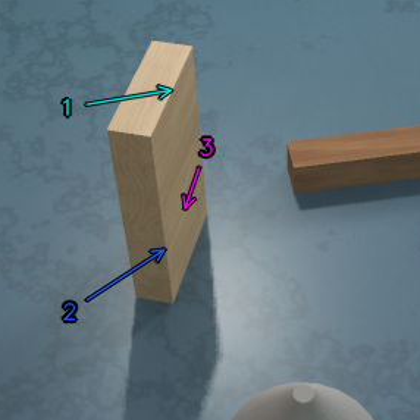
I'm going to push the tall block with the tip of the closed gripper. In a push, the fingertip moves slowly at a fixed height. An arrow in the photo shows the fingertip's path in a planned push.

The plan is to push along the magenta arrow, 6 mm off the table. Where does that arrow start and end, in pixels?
From [199, 167] to [185, 208]

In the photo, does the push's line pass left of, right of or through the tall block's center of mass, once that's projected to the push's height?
Through it

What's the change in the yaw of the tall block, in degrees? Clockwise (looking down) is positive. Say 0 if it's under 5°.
0
